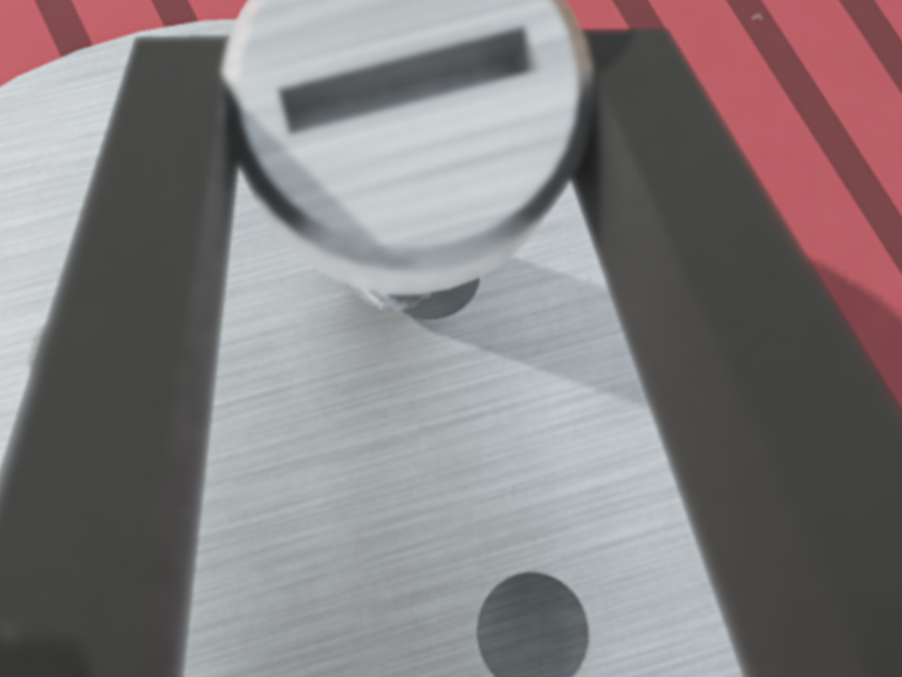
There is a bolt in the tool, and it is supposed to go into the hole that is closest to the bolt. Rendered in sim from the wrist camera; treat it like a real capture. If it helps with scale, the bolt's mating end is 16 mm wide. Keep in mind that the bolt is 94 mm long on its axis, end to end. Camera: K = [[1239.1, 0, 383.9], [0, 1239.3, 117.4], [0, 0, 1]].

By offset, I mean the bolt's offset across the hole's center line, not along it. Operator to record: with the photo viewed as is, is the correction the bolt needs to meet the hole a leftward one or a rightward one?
Rightward
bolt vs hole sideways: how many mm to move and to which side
6.0 mm, right
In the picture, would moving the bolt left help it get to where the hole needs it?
No
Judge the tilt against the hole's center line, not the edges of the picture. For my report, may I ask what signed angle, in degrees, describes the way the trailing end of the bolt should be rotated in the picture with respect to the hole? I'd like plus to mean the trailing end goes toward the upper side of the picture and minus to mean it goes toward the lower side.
+2.7°
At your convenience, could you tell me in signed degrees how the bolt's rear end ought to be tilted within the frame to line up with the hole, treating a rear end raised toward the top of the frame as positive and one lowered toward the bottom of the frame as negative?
+2.7°
